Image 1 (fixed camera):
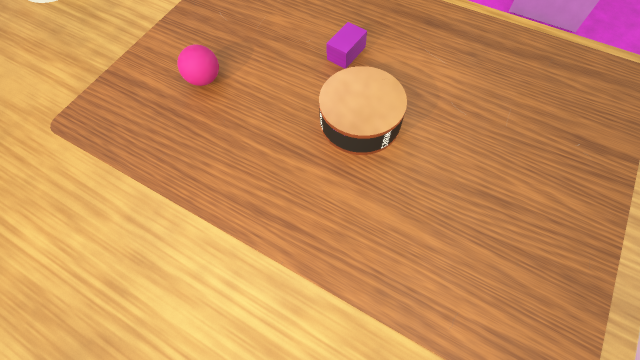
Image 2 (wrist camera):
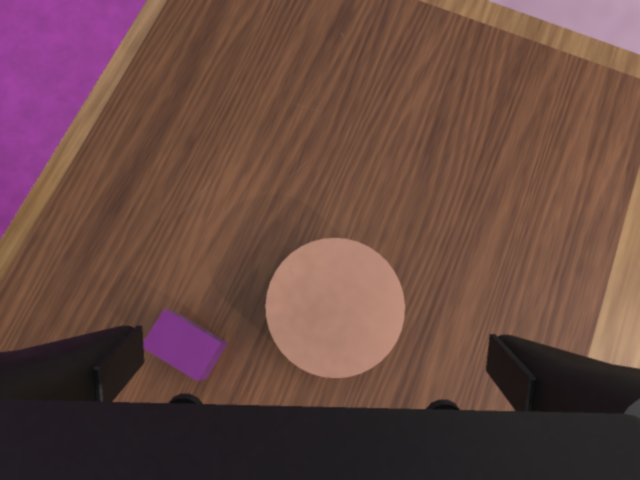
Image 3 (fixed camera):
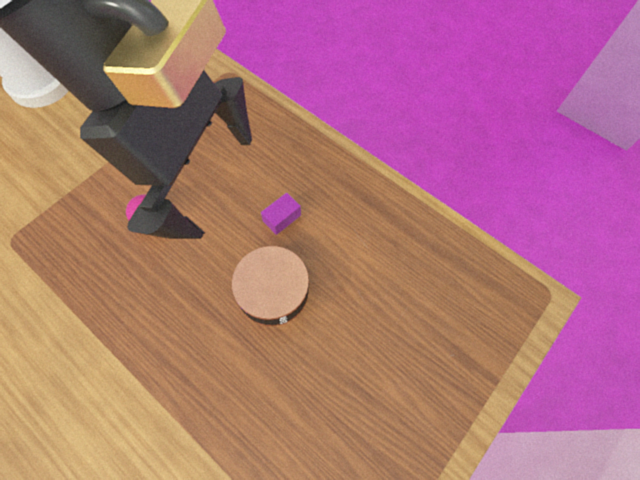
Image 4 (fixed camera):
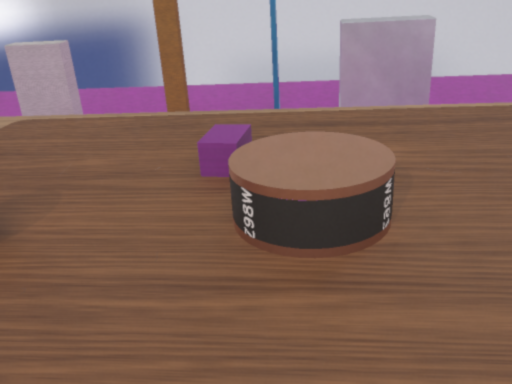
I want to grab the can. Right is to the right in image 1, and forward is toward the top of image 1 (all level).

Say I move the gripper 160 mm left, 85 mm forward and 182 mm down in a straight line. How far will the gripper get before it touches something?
About 226 mm
